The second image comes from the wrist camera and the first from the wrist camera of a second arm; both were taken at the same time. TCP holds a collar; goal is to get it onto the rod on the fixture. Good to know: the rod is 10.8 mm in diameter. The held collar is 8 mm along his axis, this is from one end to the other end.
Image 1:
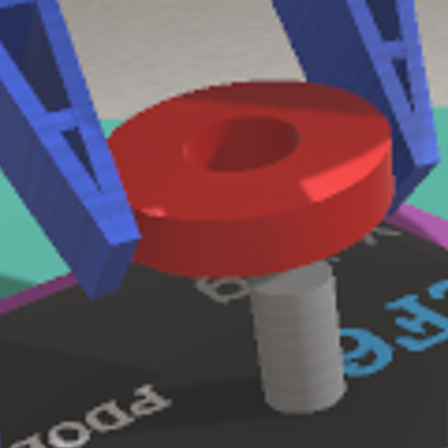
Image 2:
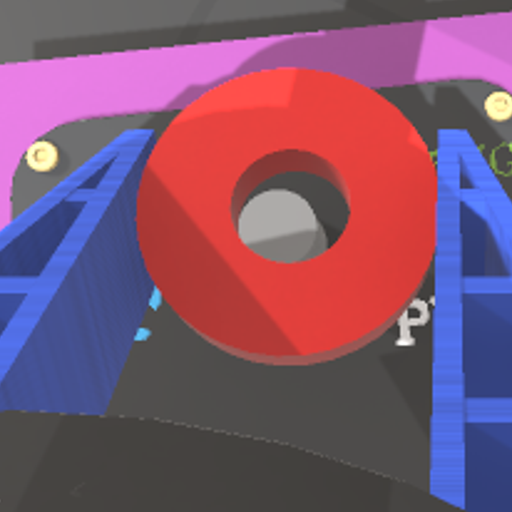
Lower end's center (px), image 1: (248, 199)
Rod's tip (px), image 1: (290, 275)
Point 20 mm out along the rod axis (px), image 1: (273, 127)
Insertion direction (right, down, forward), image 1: [0.06, 0.83, 0.56]
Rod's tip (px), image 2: (277, 228)
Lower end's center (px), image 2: (295, 223)
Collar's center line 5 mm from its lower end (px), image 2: (292, 212)
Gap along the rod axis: 11.3 mm
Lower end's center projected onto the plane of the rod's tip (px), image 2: (304, 237)
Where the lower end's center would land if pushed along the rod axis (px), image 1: (259, 281)
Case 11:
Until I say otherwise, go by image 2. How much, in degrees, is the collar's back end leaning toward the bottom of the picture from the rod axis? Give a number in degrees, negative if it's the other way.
-7
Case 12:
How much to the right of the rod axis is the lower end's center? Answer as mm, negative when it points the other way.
3.8
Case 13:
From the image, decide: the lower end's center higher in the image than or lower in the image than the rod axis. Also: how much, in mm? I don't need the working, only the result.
1.2 mm lower
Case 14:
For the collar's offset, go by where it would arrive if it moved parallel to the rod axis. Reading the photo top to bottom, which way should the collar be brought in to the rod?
Toward the top
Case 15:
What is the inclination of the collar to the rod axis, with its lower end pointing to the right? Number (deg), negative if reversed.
-3
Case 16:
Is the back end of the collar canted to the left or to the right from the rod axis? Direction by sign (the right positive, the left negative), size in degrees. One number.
3
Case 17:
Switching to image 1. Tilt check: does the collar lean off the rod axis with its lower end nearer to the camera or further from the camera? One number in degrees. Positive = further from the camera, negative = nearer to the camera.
8
